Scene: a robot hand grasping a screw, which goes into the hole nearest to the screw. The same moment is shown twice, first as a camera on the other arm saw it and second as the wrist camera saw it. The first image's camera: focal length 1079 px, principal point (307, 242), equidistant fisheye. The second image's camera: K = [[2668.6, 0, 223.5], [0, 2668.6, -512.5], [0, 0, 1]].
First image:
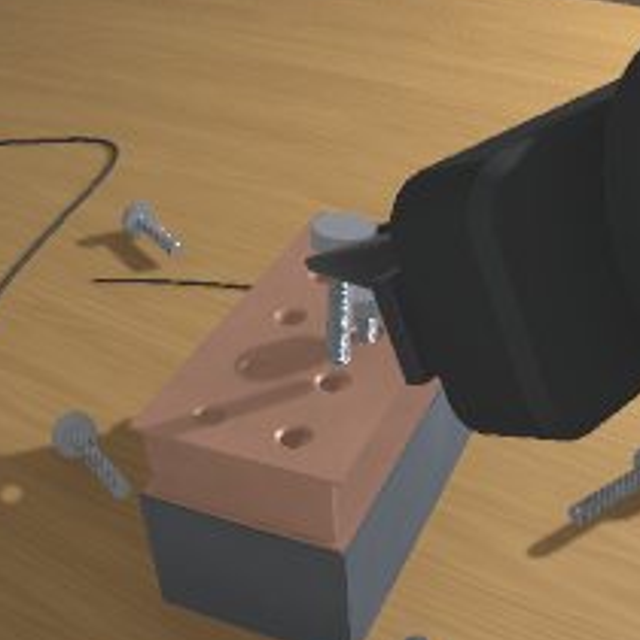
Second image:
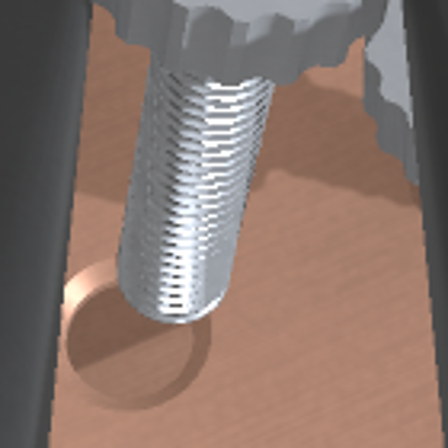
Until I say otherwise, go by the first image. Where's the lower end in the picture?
(337, 358)
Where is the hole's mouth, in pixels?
(332, 381)
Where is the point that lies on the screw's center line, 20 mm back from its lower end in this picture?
(340, 304)
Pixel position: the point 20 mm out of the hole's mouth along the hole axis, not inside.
(329, 330)
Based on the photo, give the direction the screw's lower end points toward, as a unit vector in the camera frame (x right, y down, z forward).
[-0.03, 0.90, 0.44]
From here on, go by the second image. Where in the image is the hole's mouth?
(128, 332)
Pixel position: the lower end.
(171, 272)
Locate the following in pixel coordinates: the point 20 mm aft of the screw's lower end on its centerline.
(202, 121)
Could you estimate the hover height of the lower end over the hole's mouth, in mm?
6.8
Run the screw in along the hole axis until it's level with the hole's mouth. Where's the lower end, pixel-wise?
(173, 319)
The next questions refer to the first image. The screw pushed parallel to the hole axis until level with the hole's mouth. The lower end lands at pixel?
(338, 375)
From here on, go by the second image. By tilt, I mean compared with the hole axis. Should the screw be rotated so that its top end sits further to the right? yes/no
no
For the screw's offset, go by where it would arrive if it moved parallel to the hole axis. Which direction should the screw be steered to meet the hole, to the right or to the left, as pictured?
It should be steered to the left.
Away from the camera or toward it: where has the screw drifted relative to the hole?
Away from it
